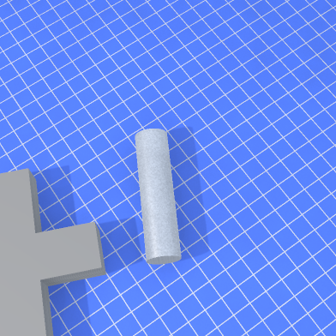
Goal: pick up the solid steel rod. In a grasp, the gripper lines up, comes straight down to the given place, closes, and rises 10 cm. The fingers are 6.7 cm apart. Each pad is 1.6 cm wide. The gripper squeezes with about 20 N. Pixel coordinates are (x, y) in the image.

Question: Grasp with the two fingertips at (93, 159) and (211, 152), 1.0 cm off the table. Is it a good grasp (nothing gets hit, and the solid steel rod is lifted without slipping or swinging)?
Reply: Yes.
